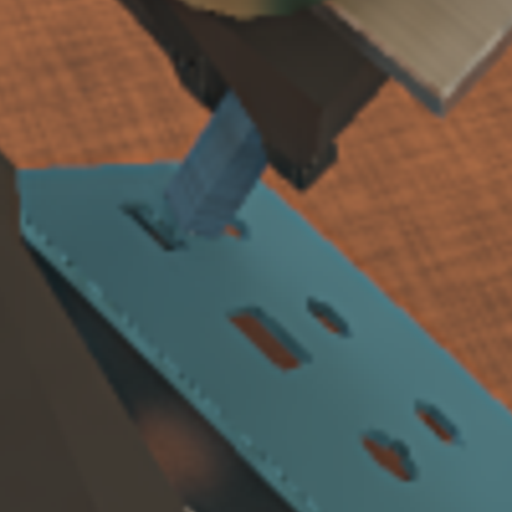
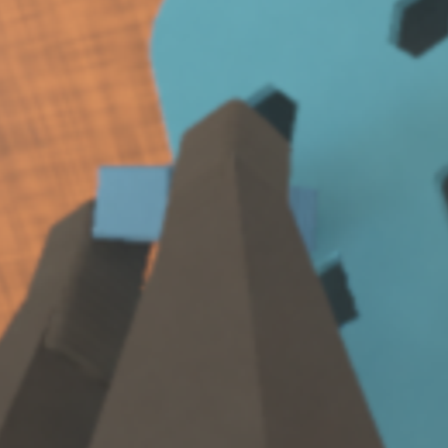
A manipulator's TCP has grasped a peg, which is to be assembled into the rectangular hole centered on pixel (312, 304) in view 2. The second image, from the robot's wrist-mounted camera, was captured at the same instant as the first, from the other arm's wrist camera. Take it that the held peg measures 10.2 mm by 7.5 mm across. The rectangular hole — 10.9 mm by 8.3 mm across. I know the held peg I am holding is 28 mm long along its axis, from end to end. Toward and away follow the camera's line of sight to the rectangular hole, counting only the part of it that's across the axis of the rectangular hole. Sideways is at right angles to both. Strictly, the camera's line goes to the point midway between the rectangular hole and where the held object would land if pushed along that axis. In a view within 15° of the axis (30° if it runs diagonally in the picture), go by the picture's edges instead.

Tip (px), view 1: [189, 217]
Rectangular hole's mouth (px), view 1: [154, 225]
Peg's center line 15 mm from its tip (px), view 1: [232, 151]
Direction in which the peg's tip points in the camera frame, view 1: [-0.39, 0.73, 0.56]
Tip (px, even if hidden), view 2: [283, 220]
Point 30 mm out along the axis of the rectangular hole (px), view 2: [130, 254]
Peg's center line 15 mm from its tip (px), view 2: [210, 211]
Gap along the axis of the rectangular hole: 1 mm
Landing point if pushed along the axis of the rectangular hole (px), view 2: [289, 222]
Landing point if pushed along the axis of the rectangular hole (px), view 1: [186, 222]
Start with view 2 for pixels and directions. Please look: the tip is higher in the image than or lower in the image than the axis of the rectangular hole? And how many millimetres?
Higher, 9 mm
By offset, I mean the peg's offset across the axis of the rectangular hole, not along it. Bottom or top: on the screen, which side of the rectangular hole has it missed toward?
top
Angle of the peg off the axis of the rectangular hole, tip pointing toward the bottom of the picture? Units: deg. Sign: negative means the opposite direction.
-8
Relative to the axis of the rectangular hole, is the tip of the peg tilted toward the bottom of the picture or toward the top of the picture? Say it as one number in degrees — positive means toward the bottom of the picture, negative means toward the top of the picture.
-8
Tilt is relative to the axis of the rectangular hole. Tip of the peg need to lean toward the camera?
Yes
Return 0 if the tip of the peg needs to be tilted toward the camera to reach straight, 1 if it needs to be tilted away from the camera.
0
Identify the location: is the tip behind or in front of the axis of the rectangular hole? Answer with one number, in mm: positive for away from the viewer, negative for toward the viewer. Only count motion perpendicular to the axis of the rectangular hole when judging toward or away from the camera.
8
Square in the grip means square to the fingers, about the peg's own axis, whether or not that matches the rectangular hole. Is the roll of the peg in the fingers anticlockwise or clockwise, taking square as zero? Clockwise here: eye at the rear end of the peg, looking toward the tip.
Clockwise
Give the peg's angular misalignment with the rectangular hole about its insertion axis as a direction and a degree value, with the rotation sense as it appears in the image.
clockwise 29 deg
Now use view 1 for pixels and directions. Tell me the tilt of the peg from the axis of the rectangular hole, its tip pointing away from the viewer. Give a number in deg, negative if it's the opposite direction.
10
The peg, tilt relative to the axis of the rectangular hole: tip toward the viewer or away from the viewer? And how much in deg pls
Away, 10 degrees
